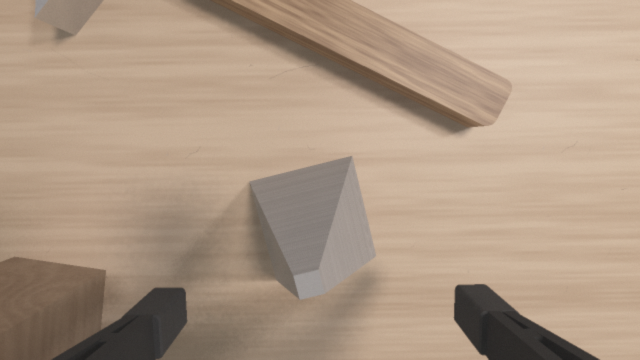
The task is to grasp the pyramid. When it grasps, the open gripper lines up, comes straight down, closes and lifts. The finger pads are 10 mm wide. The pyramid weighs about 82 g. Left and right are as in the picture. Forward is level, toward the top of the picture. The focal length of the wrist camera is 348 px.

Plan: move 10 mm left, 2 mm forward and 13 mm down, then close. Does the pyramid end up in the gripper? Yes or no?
Yes
